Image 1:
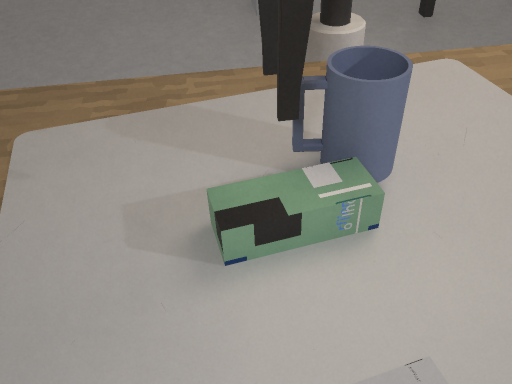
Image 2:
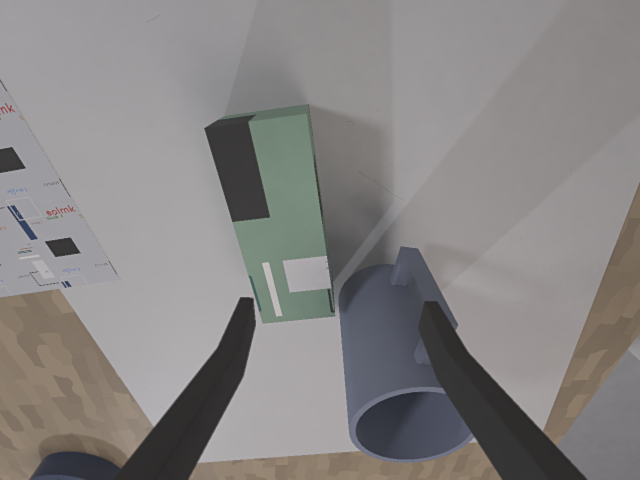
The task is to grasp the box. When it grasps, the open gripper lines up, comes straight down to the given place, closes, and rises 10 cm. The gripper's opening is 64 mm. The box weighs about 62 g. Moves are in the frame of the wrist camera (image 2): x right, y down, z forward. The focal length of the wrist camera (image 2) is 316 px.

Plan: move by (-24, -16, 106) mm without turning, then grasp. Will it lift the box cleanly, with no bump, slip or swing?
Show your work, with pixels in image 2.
Open fingertips: (251, 256) and (340, 258)
Their height above the table: 7 mm
Way in: clear.
The fingers overlap it by 31 mm from their tips.
Width at the pads: 53 mm
Once gripped, the pads press on it about 10° from head-on.
Weight: about 62 g
Center of mass: (283, 223), 33 mm horizontally from the middle of where it's gripped
The pads can hold that.
Answer: Yes

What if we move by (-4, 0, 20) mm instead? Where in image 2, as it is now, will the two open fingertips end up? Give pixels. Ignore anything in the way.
(254, 301) and (397, 304)

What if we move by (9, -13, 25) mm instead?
(284, 272) and (422, 275)

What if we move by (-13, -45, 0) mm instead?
(221, 194) and (387, 198)
